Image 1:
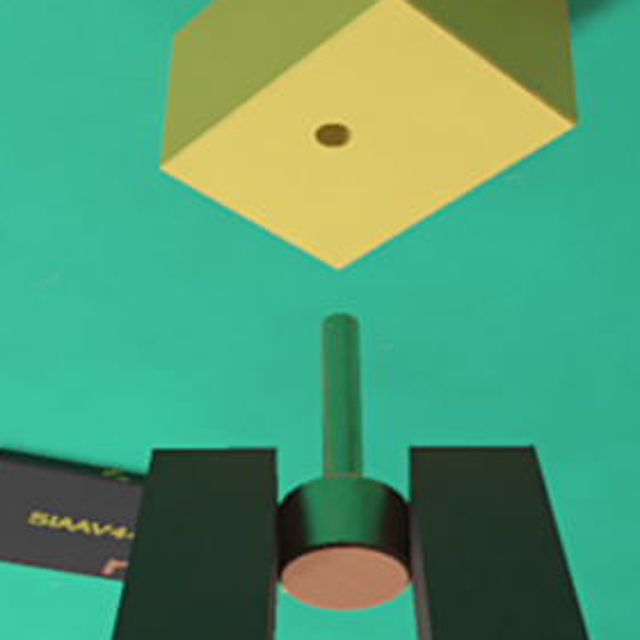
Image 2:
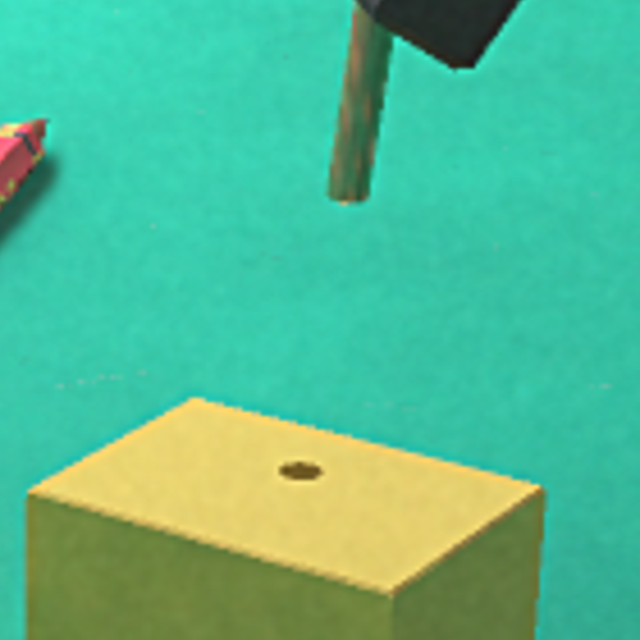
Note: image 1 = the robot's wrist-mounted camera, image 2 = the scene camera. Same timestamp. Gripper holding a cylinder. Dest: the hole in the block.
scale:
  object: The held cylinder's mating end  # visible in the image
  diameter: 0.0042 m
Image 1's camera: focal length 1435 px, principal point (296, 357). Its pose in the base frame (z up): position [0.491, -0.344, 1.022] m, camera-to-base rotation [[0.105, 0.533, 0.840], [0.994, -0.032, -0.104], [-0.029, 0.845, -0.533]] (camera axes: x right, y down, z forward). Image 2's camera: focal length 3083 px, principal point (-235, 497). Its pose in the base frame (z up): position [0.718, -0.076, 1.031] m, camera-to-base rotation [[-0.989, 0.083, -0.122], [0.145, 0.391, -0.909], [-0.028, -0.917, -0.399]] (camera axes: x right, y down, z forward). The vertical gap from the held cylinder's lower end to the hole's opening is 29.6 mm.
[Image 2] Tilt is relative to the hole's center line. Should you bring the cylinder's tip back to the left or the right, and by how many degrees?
The right, 6°
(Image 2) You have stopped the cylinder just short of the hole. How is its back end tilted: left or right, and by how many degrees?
Right, 6°
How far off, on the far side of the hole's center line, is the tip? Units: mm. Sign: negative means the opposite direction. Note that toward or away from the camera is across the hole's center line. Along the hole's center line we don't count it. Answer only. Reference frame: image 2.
-0.4
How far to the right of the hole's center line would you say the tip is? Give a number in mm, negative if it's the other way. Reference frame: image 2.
3.2
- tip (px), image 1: (340, 323)
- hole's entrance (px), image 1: (333, 135)
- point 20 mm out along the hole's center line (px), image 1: (330, 268)
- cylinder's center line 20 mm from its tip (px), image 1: (342, 477)
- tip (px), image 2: (346, 198)
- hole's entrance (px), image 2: (301, 471)
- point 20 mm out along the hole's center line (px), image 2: (309, 287)
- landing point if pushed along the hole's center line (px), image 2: (333, 474)
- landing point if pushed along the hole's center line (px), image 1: (343, 118)
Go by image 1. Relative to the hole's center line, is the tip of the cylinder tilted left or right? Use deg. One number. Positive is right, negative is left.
-1
